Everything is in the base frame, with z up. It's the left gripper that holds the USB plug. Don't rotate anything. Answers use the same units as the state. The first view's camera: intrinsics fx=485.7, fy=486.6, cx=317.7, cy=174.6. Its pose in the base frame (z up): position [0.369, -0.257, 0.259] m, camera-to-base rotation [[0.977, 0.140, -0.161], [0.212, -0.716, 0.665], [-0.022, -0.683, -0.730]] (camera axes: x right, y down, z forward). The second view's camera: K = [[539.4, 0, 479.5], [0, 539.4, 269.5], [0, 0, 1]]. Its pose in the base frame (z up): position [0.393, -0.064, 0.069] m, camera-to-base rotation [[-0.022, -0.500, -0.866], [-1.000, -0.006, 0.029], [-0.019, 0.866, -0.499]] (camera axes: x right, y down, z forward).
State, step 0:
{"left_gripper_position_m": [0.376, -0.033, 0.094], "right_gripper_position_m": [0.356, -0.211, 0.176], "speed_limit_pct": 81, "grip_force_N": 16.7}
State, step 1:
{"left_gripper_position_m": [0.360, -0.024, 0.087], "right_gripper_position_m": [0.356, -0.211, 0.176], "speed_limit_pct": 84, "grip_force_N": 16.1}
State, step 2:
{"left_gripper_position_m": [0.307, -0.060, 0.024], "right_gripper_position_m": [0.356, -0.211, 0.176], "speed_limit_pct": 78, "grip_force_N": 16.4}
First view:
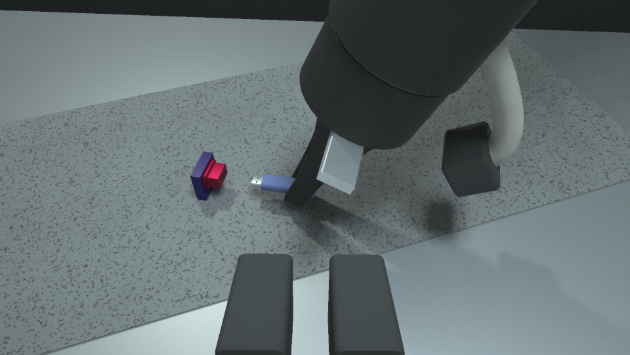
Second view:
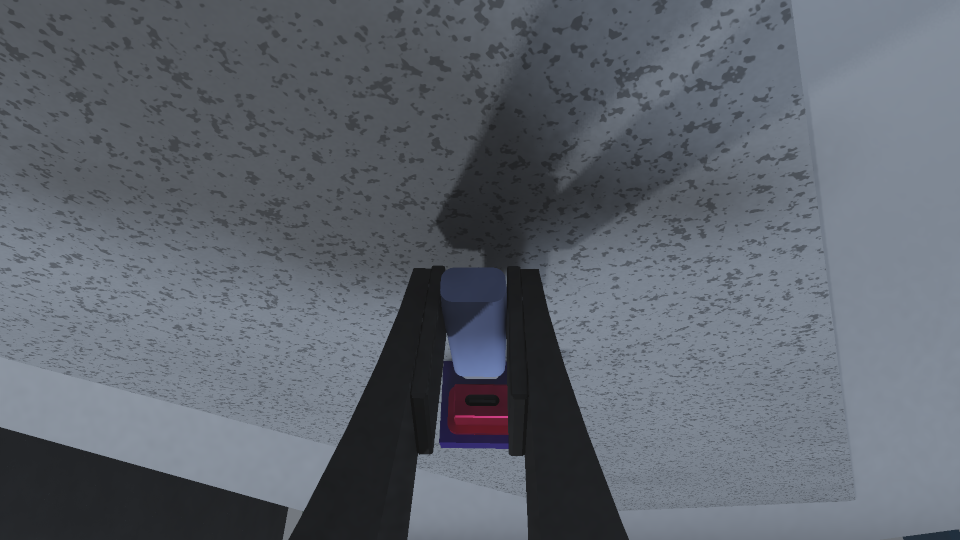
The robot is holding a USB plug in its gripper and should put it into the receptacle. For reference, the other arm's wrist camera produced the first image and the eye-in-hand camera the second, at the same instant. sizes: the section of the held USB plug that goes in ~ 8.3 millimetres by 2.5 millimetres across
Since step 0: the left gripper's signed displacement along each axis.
[-0.069, -0.027, -0.070]
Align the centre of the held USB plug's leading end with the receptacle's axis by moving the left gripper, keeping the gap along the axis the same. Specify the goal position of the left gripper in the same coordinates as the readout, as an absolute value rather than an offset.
[0.307, -0.060, 0.024]
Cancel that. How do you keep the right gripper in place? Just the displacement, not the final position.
[0.000, 0.000, 0.000]
